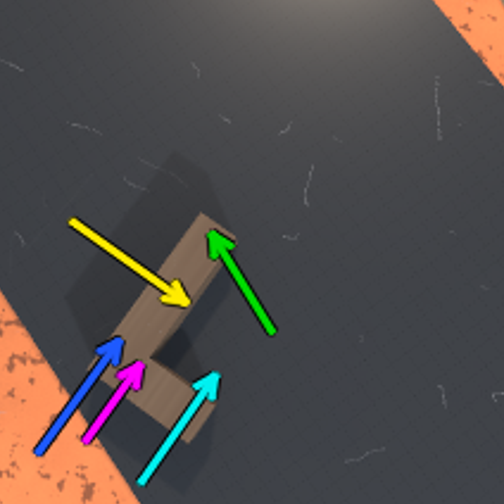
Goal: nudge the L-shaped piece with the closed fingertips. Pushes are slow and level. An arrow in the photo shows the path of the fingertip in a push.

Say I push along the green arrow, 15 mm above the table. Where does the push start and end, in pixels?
From (271, 331) to (212, 234)

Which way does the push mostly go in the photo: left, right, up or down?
up

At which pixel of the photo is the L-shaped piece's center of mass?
(167, 331)

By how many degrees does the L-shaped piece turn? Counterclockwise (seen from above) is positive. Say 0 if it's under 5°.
17
